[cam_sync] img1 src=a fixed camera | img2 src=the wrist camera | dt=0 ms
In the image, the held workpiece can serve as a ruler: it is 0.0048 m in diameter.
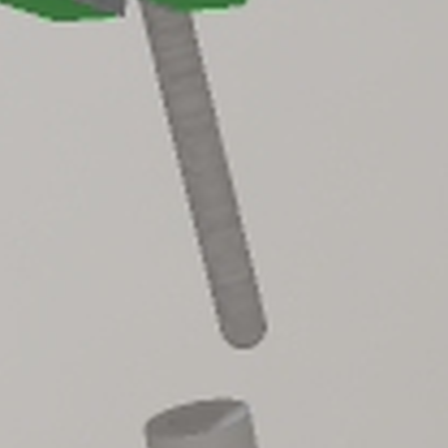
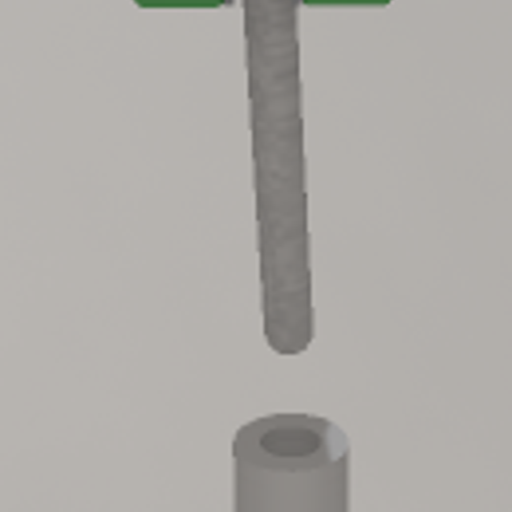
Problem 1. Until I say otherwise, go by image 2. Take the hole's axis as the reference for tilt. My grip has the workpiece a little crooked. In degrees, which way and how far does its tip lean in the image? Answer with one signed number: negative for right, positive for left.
-3°
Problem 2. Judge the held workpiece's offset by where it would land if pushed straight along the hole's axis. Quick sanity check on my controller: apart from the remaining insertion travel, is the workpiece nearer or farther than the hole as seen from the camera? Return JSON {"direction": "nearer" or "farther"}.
{"direction": "farther"}
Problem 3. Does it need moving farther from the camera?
No.
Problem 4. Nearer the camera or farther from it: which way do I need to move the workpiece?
Nearer the camera.
